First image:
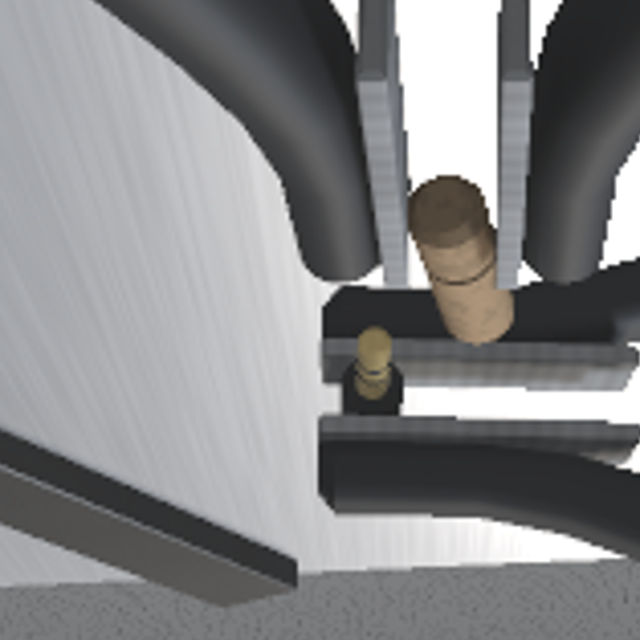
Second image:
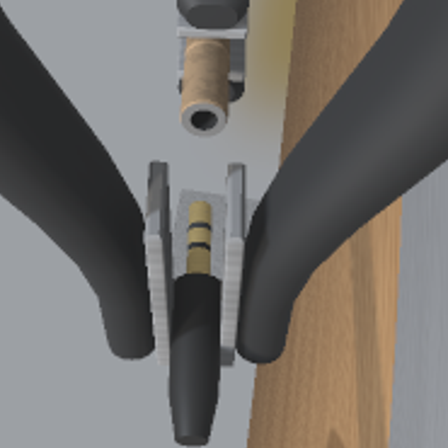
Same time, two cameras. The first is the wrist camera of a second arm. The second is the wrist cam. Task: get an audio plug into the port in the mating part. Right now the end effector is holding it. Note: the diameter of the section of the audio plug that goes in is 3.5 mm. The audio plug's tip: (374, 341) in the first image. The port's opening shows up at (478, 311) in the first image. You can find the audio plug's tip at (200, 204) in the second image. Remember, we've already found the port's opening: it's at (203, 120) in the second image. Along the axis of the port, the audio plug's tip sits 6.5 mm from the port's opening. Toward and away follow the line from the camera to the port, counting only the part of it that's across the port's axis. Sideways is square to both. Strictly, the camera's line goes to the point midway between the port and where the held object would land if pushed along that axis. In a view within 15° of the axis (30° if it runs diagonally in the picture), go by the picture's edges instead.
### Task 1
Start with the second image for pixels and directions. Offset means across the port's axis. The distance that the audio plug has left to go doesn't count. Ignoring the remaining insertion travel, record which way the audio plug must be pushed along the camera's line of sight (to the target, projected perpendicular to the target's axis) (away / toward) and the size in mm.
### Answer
Toward, 11.7 mm
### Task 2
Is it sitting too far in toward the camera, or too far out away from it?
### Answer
Too far out away from it
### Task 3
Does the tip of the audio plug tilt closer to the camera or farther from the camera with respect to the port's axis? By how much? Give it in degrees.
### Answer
Closer, 11.5°
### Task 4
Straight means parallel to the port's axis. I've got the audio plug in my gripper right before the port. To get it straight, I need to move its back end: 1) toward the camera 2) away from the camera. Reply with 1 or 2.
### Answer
1
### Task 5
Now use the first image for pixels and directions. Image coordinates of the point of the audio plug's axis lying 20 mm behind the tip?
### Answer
(371, 402)
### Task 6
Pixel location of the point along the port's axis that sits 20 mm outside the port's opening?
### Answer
(500, 379)
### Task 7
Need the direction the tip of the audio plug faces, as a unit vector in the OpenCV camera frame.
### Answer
[0.08, -0.20, -0.98]
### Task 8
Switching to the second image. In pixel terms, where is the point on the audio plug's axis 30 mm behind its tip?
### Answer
(194, 385)
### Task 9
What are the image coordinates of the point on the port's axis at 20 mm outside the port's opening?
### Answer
(198, 214)
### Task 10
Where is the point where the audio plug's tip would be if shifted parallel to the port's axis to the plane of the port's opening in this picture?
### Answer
(202, 175)
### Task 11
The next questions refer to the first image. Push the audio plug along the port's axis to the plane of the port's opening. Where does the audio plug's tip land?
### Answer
(362, 318)
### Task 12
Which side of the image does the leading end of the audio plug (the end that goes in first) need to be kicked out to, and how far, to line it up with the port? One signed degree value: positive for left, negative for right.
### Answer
10.5°
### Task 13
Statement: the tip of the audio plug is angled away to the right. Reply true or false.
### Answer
true
